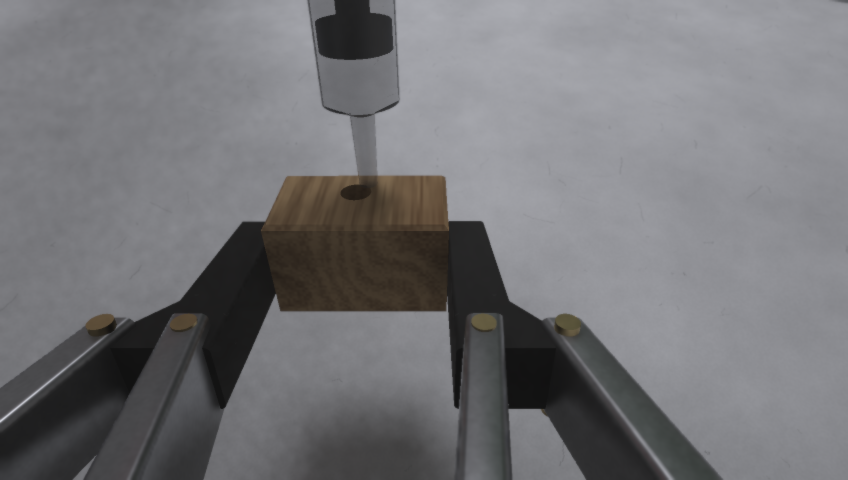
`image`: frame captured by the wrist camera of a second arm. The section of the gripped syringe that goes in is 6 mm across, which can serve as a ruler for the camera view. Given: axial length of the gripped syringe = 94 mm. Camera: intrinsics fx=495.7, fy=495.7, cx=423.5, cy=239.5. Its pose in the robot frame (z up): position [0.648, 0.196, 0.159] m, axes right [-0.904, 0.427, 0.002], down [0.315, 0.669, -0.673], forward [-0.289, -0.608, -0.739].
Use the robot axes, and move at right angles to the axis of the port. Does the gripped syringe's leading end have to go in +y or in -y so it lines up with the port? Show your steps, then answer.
Move right ≈ -3.5 mm, along [-0.96, 0.30, -0.02]
Move away from the camera ≈ -2.8 mm, along [-0.28, -0.94, -0.20]
y: -3.5 × 0.3 + -2.8 × -0.94 = 1.6 mm
Answer: +y

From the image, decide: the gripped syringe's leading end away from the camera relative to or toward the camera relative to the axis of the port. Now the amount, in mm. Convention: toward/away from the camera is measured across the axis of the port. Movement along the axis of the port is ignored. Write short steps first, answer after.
Tip at [368, 183], port at [355, 192]
Gap along the axis ≈ 0.7 mm
Pushed straight in, it lands at [368, 185]
Its miss has a component of 5.4 px away from the camera
Scale that way ≈ 1.93 px/mm
Offset = 5.4 / 1.93 = 2.8 mm
Answer: 2.8 mm away

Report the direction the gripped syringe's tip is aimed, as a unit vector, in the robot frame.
[0.07, 0.20, -0.98]

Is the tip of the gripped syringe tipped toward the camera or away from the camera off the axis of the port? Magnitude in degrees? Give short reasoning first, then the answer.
If it were straight, the gripped syringe would be seen about 61° from end-on
It's seen about 61° from end-on
Its back end leans 61 - 61 = 0°
Answer: 0°

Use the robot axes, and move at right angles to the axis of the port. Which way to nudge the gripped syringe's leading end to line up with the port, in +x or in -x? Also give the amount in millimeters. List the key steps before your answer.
Move right ≈ -3.5 mm, along [-0.96, 0.30, -0.02]
Move away from the camera ≈ -2.8 mm, along [-0.28, -0.94, -0.20]
x: -3.5 × -0.96 + -2.8 × -0.28 = 4.1 mm
Answer: 4.1 mm +x

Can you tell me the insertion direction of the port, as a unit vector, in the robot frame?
[0.08, 0.18, -0.98]

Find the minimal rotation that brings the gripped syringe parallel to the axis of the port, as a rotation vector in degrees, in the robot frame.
[-1, 0, 0]

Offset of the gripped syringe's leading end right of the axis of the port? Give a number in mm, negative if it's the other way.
3.5
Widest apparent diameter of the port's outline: 31 px
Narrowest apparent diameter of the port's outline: 16 px
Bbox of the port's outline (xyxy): [340, 184, 371, 200]
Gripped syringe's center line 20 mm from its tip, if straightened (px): [362, 109]
